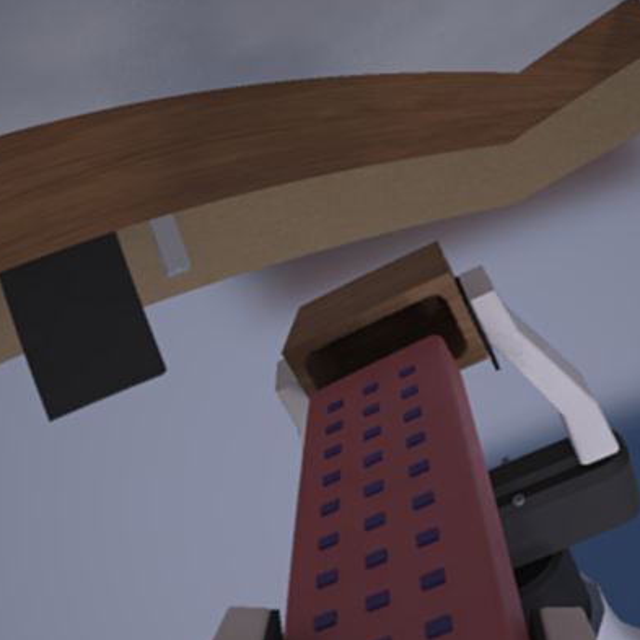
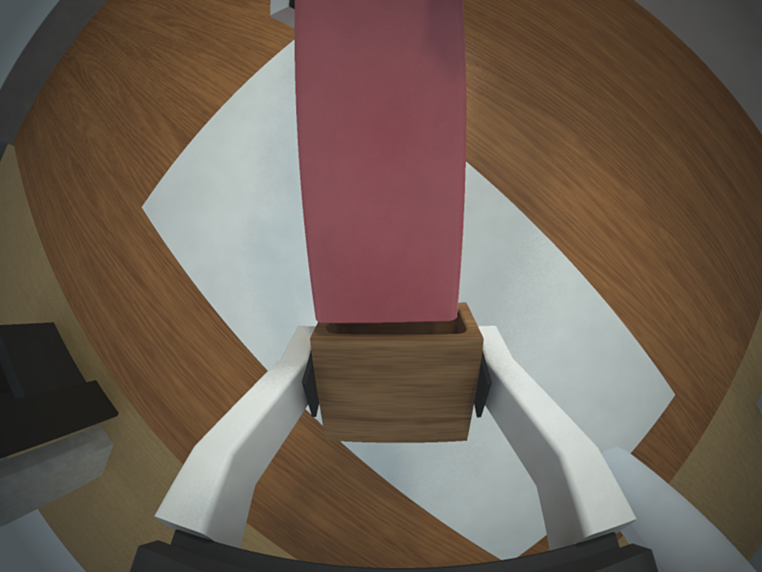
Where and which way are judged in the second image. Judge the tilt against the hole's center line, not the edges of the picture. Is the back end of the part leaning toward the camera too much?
Yes
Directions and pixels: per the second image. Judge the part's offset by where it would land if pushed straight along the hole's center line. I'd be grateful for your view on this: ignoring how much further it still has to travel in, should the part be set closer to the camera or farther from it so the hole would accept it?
farther
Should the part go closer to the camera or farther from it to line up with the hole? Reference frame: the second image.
Farther
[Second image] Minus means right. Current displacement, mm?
4 mm
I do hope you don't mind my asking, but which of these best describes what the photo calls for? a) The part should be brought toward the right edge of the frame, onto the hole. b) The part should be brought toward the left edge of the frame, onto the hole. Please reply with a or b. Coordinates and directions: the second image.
a
